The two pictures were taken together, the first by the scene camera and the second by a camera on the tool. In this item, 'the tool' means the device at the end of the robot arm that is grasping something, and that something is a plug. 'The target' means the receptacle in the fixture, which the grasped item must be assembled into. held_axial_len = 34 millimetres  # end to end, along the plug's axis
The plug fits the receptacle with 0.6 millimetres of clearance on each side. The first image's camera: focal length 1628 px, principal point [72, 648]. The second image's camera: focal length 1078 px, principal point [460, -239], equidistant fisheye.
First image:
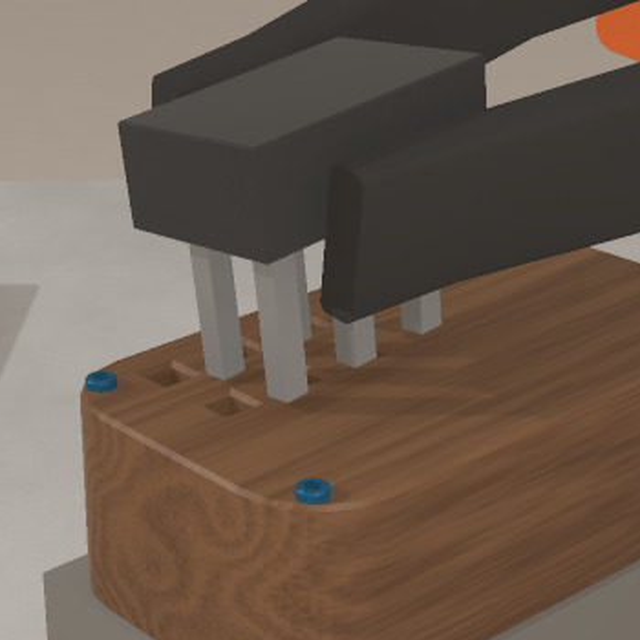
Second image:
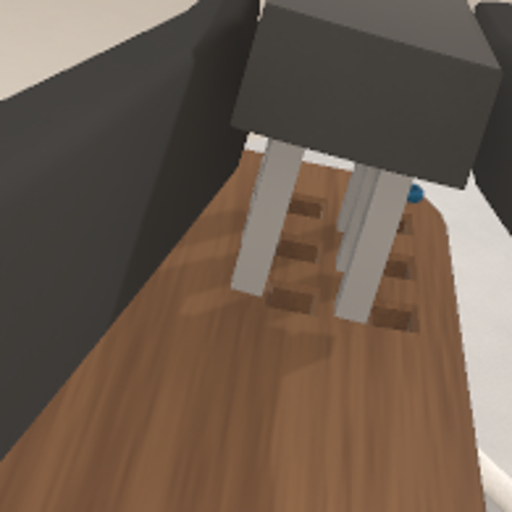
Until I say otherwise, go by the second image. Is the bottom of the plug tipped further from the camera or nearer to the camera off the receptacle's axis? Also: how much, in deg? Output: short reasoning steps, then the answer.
If it were straight, the plug would be seen about 59° from end-on
It's seen about 65° from end-on
Its upper end leans 65 - 59 = 6° further from the camera, so its bottom points nearer to the camera
Answer: 6° nearer
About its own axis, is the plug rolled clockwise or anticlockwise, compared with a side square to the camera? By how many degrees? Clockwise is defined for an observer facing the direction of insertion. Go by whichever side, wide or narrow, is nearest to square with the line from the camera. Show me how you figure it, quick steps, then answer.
Across its bottom, its midline runs from [241, 237] to [364, 271]
Square to the camera, that would run from [242, 235] to [364, 273]
So it's rolled about 5° anticlockwise
Answer: 5° anticlockwise
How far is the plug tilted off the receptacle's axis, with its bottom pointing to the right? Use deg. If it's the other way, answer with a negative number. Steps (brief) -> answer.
Bottom at [303, 255]
30 mm back along its center line: [370, 32]
If it were straight, that would be at [349, 33]
The difference has a component of 20.5 px to the right
At about 8.66 px/mm, that's 20.5 / 8.66 = 2.4 mm
Its upper end leans asin(2.4 / 30) = 5° that way, so its bottom points to the left
Answer: -5
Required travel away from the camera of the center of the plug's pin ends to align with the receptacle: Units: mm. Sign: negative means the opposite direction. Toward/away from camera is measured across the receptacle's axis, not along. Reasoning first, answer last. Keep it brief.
The second image: bottom at [303, 255], receptacle at [345, 256]
The first image: bottom at [324, 349], receptacle at [266, 361]
Let g be the gap along the axis, d the offset away from the second image's camera, and s the offset to the right in the second image
s ≈ -5.2 mm
In the second image it looks -1.0 mm out along the axis: 0.86 g + 0.5 d + 0.01 s = -1.0
In the first image it looks 1.6 mm out along the axis: 0.91 g - 0.26 d + 0.32 s = 1.6
Solving: g = 2.0 mm, d = -5.4 mm
Answer: 5.4
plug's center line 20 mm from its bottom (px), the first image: [310, 201]
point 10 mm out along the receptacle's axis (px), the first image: [268, 290]
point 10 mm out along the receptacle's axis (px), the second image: [360, 190]
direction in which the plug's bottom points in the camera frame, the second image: [-0.29, 0.96, -0.04]
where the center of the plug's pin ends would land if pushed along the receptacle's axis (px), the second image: [300, 268]
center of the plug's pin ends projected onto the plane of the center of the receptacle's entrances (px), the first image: [323, 363]
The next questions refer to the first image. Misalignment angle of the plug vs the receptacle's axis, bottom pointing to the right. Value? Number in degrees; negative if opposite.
7
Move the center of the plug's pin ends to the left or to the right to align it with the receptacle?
left
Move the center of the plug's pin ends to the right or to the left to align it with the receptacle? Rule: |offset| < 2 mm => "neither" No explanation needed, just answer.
left
